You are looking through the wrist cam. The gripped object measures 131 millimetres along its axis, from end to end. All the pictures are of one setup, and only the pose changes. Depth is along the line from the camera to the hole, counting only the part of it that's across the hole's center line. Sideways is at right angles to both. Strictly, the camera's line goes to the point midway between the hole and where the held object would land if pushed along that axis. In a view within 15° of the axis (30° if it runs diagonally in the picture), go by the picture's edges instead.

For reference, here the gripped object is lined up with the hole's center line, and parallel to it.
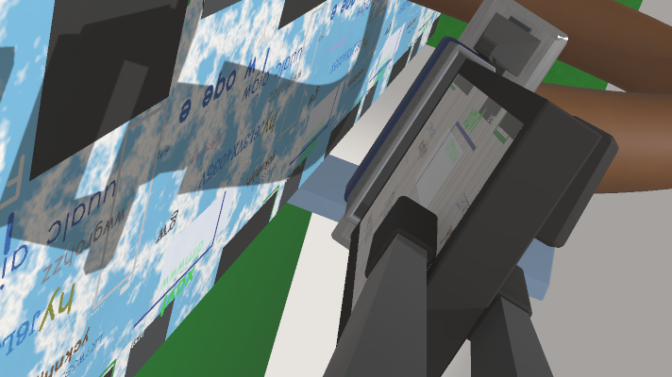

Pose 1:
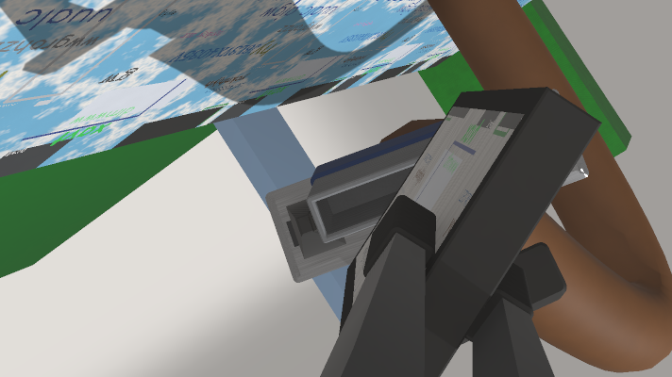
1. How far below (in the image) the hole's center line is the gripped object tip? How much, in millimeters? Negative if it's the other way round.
0

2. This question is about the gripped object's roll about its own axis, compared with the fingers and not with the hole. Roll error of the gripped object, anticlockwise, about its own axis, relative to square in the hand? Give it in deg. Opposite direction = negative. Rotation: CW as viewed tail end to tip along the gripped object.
0

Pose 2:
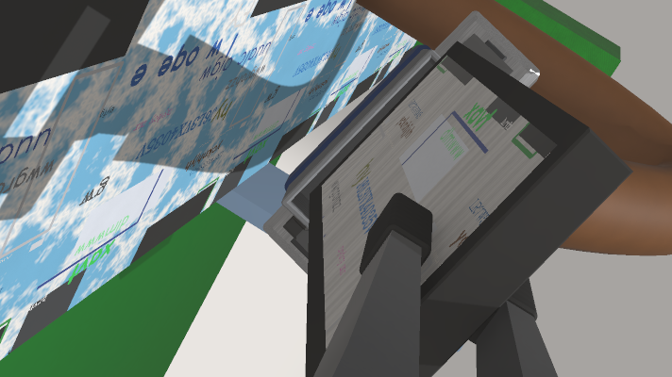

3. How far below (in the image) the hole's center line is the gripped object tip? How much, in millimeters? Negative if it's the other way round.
-6

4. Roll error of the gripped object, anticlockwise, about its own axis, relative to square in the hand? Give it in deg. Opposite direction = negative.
-11

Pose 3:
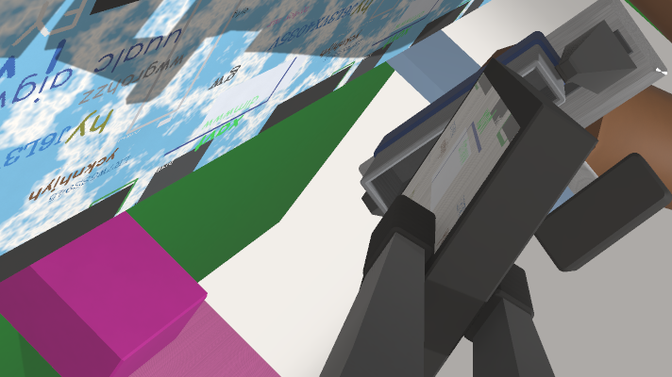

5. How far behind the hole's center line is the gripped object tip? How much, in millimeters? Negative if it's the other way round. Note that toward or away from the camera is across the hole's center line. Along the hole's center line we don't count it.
3

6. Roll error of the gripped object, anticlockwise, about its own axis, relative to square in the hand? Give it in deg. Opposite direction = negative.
0

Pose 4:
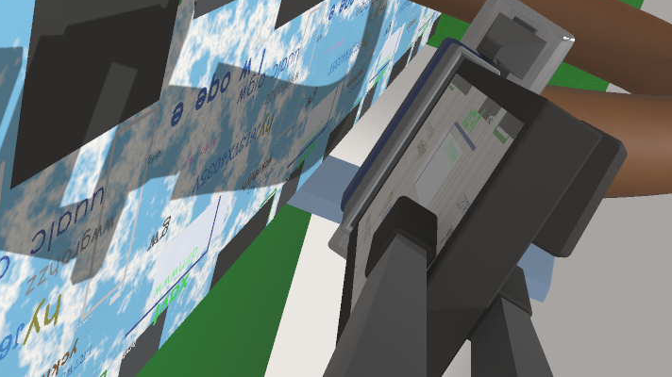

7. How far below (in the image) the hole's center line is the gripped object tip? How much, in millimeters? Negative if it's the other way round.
0

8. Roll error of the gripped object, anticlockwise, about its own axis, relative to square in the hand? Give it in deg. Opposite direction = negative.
0

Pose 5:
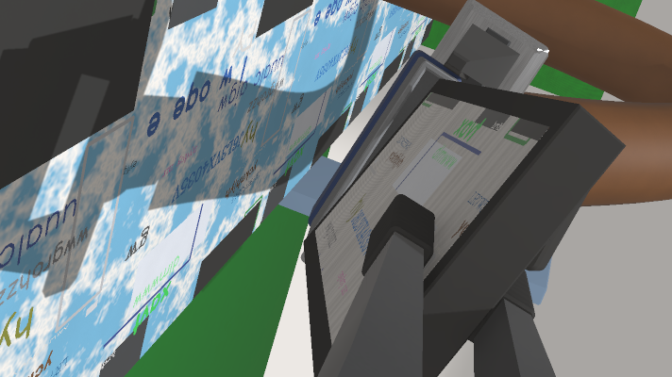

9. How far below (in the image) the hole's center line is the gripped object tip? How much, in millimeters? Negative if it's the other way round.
0

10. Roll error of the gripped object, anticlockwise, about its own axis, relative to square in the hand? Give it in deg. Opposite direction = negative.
-7

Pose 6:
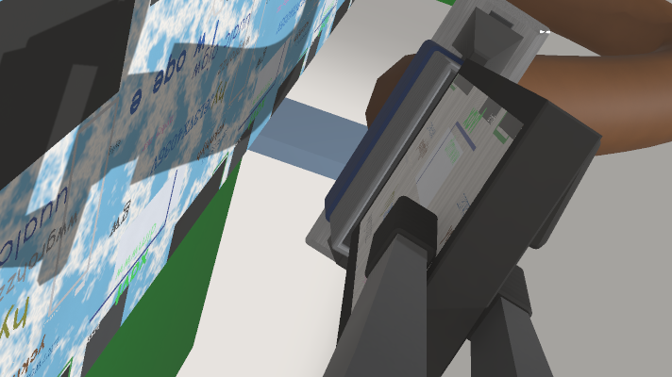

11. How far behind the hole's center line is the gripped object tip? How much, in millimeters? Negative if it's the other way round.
-4

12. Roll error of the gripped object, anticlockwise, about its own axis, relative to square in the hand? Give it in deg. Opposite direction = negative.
0

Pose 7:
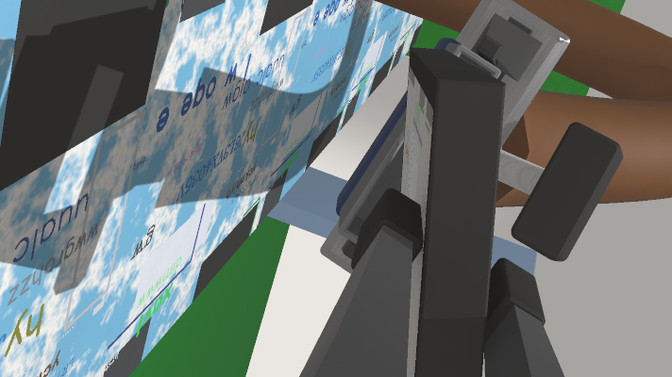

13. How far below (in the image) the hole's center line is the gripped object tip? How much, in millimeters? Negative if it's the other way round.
0

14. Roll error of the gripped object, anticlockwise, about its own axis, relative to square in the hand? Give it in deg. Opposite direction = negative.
29
